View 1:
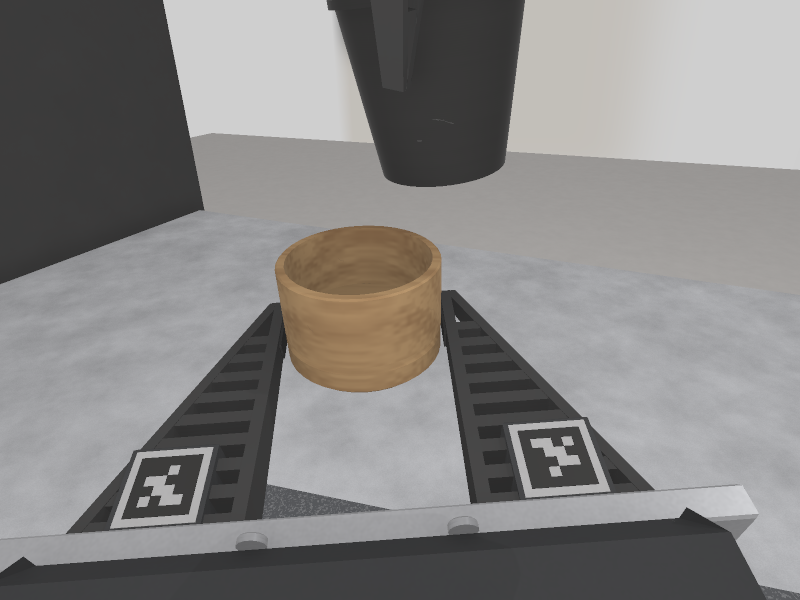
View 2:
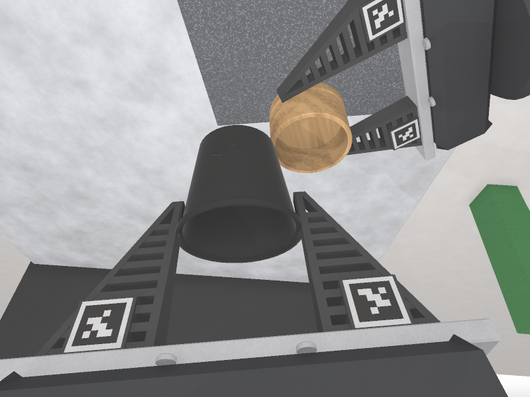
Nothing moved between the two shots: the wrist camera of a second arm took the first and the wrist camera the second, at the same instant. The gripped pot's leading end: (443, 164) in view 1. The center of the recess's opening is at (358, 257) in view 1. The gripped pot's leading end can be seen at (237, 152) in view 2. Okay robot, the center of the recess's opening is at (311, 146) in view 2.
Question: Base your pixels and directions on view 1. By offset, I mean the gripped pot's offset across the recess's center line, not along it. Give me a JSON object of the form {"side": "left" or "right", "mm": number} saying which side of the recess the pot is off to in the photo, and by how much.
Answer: {"side": "right", "mm": 22.5}
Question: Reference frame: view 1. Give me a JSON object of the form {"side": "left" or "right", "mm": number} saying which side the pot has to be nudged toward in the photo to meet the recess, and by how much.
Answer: {"side": "left", "mm": 22.5}
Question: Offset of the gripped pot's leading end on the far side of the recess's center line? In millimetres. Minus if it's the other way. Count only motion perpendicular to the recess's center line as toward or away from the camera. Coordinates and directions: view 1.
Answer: +28.9
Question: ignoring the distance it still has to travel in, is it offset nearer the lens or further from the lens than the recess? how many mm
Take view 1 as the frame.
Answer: further from the lens, 28.9 mm
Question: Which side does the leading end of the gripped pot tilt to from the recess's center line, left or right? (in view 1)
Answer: right
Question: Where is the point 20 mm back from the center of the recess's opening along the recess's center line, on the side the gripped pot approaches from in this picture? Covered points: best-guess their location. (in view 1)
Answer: (352, 176)
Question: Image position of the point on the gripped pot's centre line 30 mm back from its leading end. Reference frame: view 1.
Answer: (433, 45)
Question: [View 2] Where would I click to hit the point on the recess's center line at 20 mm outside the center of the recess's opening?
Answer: (315, 176)
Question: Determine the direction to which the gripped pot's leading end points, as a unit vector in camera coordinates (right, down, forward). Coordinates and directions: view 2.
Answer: [-0.07, -0.83, 0.55]
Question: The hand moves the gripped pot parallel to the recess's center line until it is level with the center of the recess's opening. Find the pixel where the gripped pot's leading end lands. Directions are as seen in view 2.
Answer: (238, 132)
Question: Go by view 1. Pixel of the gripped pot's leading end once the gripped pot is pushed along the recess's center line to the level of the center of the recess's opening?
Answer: (442, 210)
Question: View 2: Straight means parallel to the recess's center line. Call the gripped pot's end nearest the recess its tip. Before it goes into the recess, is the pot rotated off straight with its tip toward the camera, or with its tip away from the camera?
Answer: It's rotated with its tip toward the camera.
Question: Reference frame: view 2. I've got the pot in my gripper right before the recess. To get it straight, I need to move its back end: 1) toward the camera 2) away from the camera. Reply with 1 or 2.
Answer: 1
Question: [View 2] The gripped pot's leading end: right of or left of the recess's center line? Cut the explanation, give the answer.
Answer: left
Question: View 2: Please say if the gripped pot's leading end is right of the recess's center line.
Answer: no
